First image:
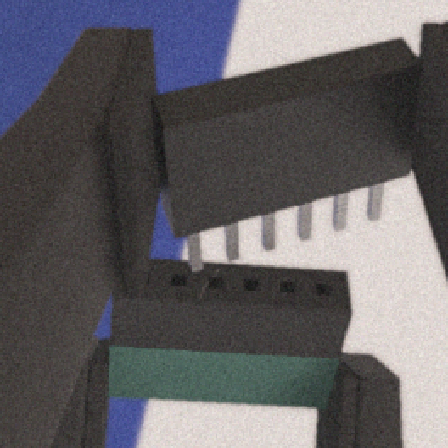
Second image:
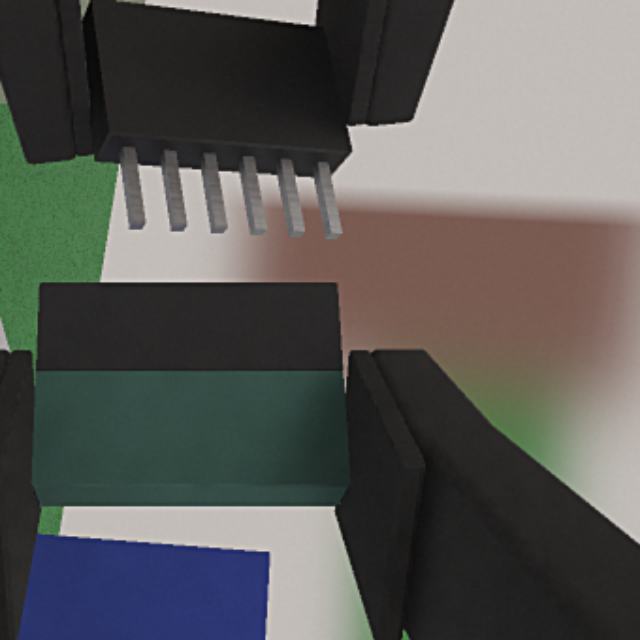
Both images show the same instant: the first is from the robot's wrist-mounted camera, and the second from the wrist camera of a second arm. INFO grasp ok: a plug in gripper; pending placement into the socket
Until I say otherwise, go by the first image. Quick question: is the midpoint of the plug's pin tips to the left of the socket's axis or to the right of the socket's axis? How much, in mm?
right, 6 mm
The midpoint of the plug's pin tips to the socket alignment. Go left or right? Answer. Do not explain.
left
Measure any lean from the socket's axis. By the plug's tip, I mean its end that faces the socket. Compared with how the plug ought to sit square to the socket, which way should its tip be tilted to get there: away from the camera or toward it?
Toward it
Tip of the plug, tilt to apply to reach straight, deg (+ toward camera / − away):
4°
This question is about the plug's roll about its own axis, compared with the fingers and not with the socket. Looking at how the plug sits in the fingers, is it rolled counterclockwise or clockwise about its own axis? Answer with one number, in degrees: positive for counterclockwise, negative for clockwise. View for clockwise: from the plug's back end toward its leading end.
19
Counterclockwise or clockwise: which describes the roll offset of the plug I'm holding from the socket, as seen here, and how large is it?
Counterclockwise, 19°.
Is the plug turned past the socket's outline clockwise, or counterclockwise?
counterclockwise
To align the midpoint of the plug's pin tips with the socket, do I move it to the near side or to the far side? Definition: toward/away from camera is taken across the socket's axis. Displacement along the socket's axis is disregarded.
near side
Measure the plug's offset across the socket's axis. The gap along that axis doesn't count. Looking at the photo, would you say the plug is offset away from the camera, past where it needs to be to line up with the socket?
Yes
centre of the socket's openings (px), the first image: (233, 282)
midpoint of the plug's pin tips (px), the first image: (286, 241)
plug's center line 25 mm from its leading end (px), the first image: (288, 103)
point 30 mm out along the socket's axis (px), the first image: (259, 119)
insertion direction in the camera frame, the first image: [-0.11, 0.76, 0.64]
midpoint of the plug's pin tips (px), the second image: (239, 231)
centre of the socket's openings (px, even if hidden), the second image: (187, 296)
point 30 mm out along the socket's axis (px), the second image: (184, 80)
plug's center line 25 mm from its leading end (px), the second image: (208, 52)
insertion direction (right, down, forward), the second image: [0.00, 0.94, -0.33]
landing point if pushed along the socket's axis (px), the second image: (241, 297)
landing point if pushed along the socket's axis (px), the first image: (277, 283)
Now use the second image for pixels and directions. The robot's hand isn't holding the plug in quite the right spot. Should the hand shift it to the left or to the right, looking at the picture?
It should shift it to the left.
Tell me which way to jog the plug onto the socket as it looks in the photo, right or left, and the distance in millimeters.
Left, 6 millimeters
